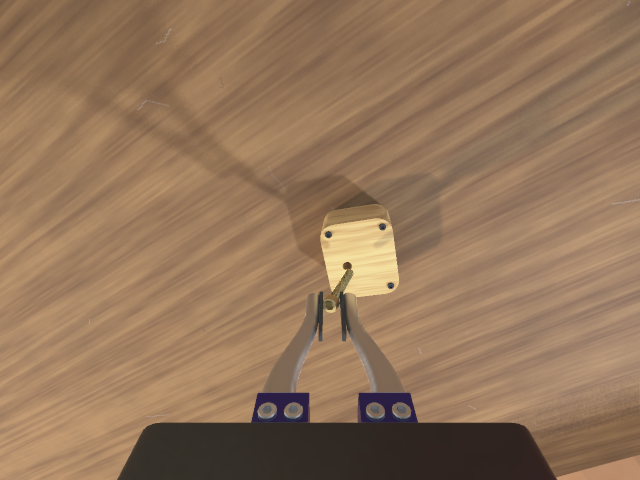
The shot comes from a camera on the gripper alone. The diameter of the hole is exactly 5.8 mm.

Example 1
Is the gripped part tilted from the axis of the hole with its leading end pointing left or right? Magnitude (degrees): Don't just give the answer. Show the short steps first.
Leading end at x=349, y=272
30 mm back along its center line: x=332, y=301
If it were straight, that would be at x=348, y=303
The difference has a component of 16.3 px left
At about 2.06 px/mm, that's 16.3 / 2.06 = 7.9 mm
Its rear end leans asin(7.9 / 30) = 15° that way, so its leading end points right
=> Right, 15 degrees
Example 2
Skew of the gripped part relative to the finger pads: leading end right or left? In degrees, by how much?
Right, 20 degrees
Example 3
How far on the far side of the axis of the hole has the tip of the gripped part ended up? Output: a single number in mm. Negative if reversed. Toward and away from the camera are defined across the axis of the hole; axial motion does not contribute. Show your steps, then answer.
Leading end at x=349, y=272, hole at x=347, y=266
Gap along the axis ≈ 14.3 mm
Pushed straight in, it lands at x=350, y=260
Its miss has a component of 5.6 px towards the camera
Scale that way ≈ 1.47 px/mm
Offset = 5.6 / 1.47 = 3.8 mm
=> -3.8
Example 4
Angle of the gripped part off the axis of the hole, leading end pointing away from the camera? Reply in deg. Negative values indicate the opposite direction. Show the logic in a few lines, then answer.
Leading end at x=349, y=272
30 mm back along its center line: x=332, y=301
If it were straight, that would be at x=348, y=303
The difference has a component of 0.0 px towards the camera
At about 1.73 px/mm, that's 0.0 / 1.73 = 0.0 mm
Its rear end leans asin(0.0 / 30) = 0° that way
=> 0
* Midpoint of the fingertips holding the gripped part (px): x=331, y=295
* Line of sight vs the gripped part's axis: 33 degrees
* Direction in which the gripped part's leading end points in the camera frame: [0.33, -0.38, 0.86]
